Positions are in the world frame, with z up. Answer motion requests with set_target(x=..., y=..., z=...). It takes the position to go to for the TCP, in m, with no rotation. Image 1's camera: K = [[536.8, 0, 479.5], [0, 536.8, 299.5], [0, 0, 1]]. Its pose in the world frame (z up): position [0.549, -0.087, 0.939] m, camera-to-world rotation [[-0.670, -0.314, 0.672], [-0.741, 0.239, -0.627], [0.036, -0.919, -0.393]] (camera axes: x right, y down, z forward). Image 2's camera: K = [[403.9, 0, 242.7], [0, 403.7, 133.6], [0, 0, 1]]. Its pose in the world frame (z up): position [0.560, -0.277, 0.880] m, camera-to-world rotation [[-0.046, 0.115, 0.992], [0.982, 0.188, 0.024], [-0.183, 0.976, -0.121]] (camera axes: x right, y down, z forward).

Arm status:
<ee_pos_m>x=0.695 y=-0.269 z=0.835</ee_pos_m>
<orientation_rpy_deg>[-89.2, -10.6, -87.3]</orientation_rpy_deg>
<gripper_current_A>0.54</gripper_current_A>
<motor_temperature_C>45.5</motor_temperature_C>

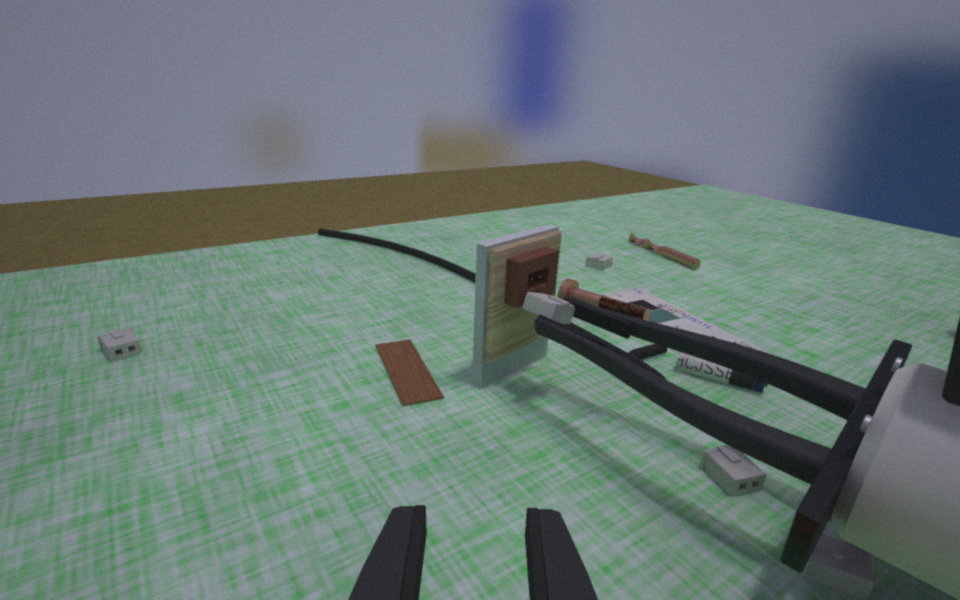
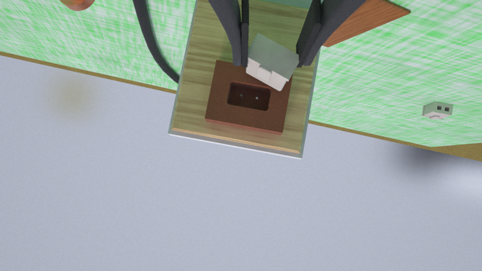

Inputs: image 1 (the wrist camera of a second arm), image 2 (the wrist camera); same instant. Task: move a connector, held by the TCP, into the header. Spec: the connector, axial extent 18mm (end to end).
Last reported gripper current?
0.54 A
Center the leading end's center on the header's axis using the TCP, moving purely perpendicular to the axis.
set_target(x=0.695, y=-0.274, z=0.844)
